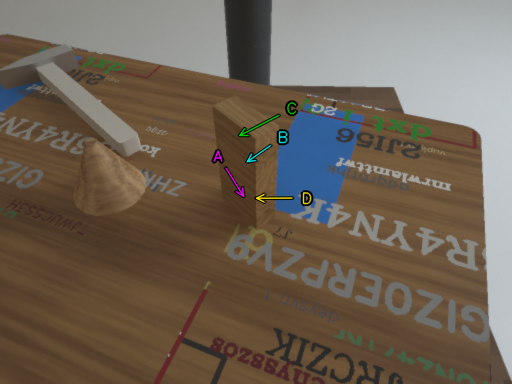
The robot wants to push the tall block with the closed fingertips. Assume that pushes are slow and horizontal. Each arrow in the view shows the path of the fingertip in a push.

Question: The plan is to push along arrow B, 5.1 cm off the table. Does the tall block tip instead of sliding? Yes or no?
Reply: Yes
